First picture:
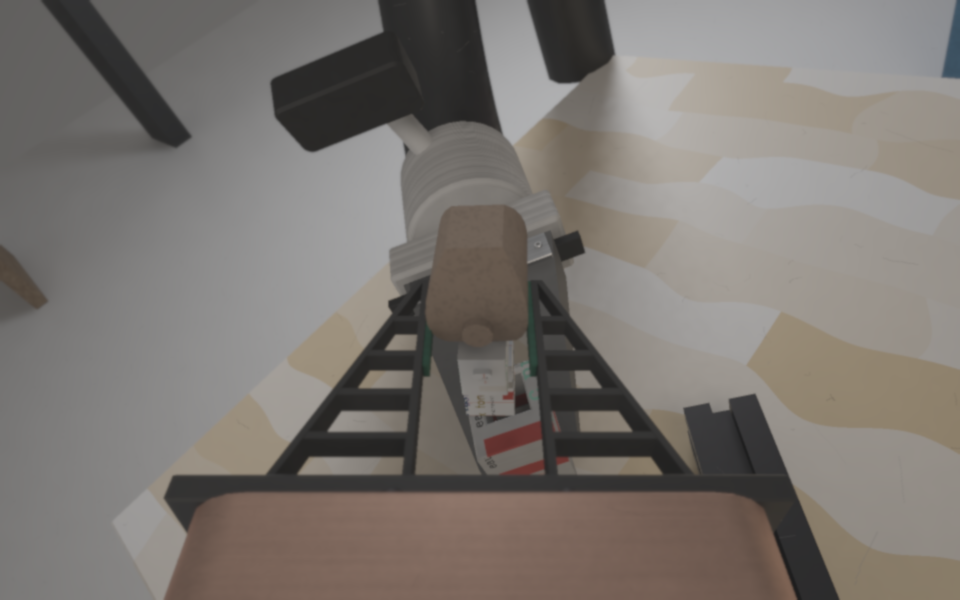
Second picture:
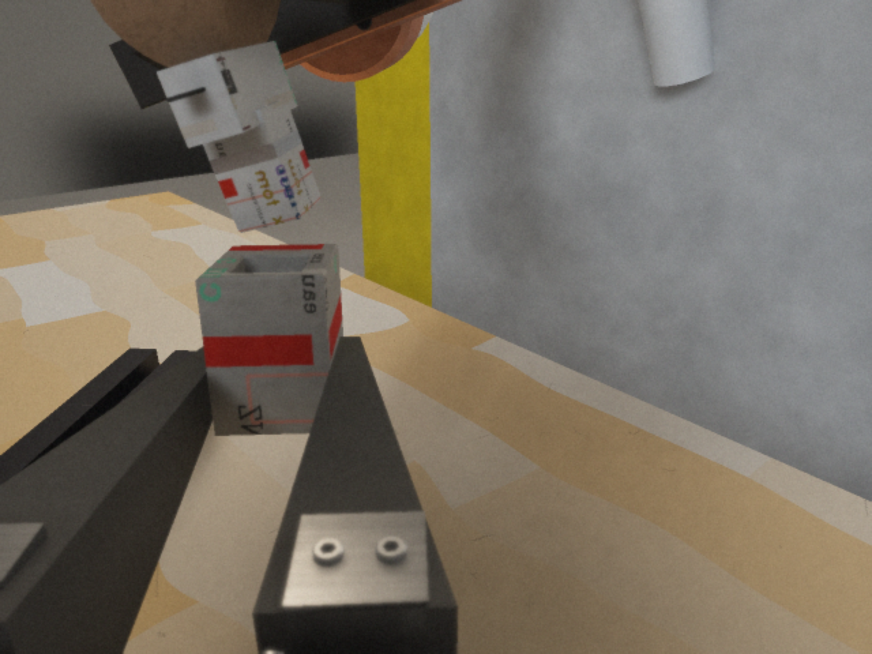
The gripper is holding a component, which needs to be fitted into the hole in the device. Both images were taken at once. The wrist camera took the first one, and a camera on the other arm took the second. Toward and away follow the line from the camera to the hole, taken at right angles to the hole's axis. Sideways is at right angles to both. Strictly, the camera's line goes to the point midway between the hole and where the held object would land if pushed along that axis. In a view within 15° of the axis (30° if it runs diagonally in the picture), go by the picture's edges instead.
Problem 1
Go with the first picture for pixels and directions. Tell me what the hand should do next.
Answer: Tilt the component's rear end 16° left, pivoting on its tip. Turn it 12° counterclockwise, as seen from its rear end. Move the component 3.8 mm right and 4.6 mm to the far side. Then slide it straight in.
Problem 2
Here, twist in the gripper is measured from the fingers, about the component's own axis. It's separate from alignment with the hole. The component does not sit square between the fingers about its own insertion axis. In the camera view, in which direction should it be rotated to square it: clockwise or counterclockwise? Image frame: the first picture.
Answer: Counterclockwise
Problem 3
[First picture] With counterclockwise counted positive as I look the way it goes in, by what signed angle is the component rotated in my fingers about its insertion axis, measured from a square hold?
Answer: -3°
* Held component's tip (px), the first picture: (491, 397)
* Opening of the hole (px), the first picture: (503, 397)
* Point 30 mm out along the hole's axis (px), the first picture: (477, 349)
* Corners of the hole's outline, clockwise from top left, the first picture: (478, 386), (520, 371), (530, 408), (486, 423)
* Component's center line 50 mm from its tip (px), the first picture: (481, 286)
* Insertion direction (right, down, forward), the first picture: [0.31, 0.62, 0.72]
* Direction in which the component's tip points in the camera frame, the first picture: [0.07, 0.74, 0.67]
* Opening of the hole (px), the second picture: (270, 263)
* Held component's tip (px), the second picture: (281, 216)
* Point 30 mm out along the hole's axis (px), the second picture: (258, 132)
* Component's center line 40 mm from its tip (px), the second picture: (216, 42)
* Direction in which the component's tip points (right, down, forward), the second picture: [0.27, 0.88, 0.39]
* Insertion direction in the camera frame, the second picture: [0.01, 0.95, 0.32]
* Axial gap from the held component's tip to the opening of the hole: 10.2 mm
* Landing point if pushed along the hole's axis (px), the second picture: (285, 257)
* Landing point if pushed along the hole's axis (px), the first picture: (500, 412)
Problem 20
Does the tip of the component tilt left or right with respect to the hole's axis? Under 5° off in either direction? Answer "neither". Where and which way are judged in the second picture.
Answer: Right
